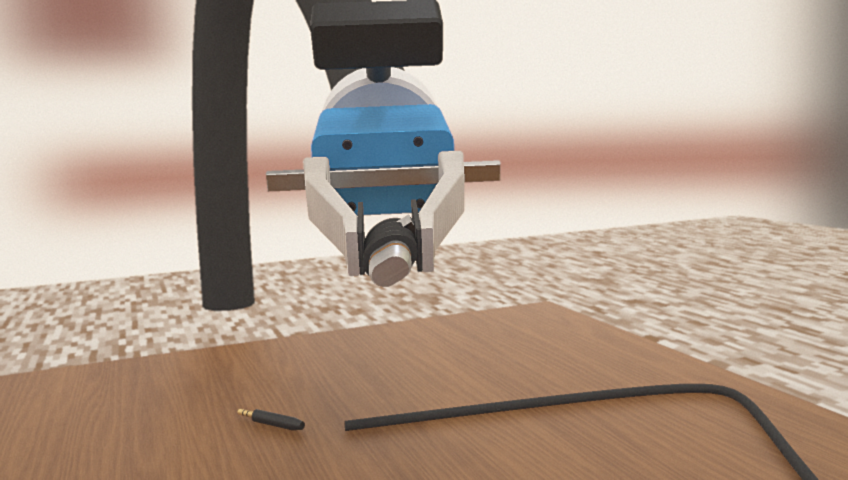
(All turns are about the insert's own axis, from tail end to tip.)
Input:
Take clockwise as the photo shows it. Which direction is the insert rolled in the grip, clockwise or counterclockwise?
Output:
Counterclockwise
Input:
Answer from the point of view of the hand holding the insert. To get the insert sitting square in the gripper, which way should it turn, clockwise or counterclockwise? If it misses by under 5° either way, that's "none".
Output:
Counterclockwise
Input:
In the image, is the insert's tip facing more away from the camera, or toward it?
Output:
Toward
